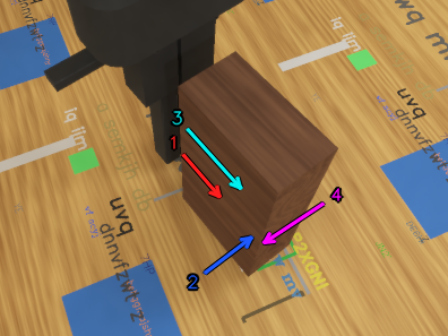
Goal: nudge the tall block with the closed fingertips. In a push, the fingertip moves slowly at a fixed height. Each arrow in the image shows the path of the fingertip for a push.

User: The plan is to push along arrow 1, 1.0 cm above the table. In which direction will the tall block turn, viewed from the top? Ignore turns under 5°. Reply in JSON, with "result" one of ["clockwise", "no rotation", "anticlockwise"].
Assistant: {"result": "no rotation"}
